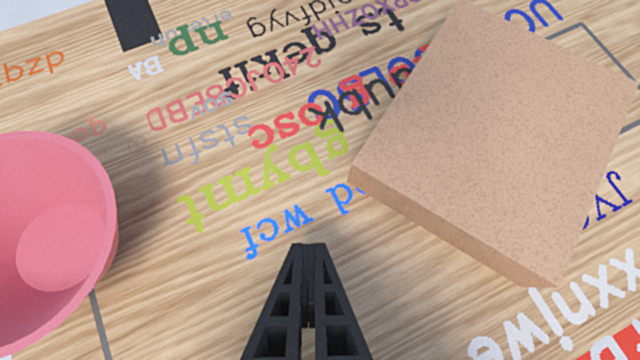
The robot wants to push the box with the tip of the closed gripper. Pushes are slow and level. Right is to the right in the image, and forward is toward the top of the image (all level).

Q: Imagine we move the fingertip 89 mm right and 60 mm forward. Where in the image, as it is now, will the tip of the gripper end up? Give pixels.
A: (489, 130)

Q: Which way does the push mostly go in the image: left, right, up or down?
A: right

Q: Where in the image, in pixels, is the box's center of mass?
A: (488, 133)

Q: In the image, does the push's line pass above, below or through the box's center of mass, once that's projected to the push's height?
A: Through it

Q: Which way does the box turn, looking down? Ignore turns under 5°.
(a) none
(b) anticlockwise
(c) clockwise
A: a

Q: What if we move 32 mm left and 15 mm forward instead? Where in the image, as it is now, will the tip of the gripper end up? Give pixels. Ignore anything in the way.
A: (237, 221)
